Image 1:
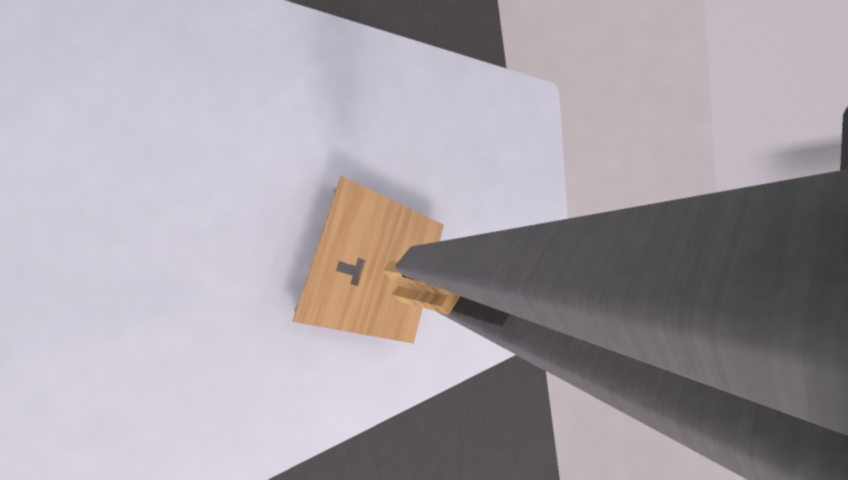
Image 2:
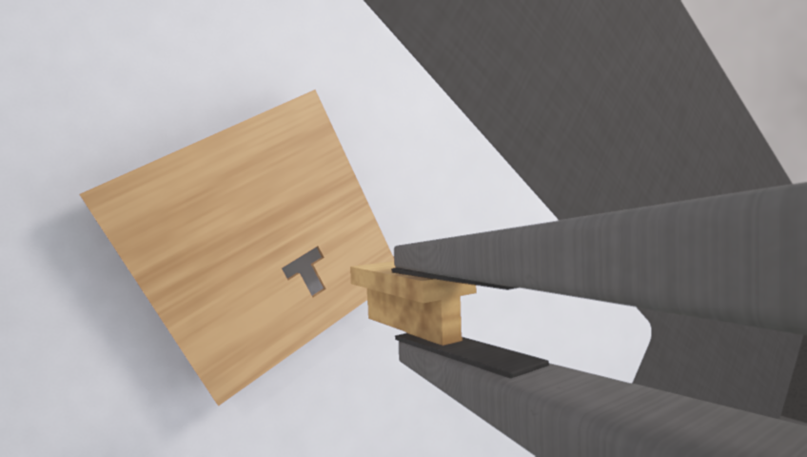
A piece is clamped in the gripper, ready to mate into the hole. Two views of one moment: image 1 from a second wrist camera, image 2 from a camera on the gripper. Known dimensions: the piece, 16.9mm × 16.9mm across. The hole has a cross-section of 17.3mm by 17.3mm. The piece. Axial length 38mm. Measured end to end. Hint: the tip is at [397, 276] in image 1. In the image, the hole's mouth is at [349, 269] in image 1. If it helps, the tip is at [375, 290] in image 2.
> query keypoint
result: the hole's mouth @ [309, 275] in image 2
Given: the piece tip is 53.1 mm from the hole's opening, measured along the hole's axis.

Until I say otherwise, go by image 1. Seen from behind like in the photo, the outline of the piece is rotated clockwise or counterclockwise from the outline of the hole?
clockwise
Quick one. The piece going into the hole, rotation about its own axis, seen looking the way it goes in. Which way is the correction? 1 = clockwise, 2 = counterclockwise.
2
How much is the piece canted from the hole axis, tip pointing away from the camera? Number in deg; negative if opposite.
0
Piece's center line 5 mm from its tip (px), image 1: [402, 277]
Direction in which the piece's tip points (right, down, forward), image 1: [-0.60, 0.01, 0.80]
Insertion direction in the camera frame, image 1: [-0.60, 0.01, 0.80]
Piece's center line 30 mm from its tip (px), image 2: [432, 305]
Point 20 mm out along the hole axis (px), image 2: [331, 281]
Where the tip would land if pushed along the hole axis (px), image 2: [308, 272]
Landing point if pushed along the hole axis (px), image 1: [351, 269]
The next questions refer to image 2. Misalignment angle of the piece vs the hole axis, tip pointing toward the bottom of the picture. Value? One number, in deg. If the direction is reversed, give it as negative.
0
